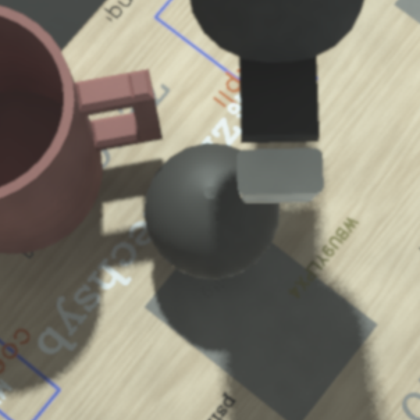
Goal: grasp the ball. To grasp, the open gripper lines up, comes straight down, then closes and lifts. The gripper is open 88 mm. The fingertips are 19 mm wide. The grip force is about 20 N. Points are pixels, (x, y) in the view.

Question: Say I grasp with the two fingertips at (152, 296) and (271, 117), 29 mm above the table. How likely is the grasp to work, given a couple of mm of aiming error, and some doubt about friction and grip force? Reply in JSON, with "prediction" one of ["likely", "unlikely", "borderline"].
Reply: {"prediction": "likely"}
